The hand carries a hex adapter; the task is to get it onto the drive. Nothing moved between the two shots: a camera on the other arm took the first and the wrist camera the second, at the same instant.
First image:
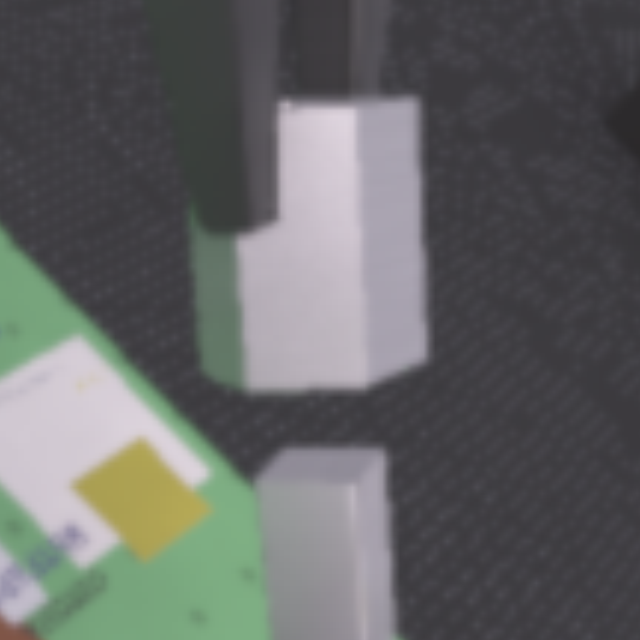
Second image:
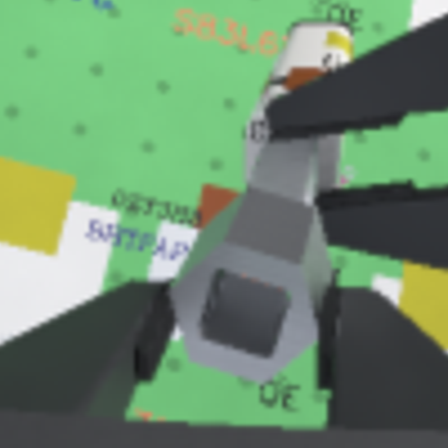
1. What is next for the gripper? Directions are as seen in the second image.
Roll the hex adapter 15.5° counterclockwise, as seen from its tail end. Then push it straight on.
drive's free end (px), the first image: [320, 465]
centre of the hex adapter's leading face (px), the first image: [313, 368]
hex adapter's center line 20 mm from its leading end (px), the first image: [301, 137]
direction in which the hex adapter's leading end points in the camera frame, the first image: [0.03, 0.93, 0.36]
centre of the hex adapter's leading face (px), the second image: [266, 250]
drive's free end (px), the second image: [272, 229]
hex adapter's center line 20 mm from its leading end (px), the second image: [247, 305]
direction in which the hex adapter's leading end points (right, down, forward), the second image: [0.02, -0.26, 0.97]
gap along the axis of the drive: 0.88 cm
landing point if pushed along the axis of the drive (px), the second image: [272, 229]
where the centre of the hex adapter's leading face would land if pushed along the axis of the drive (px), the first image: [320, 464]
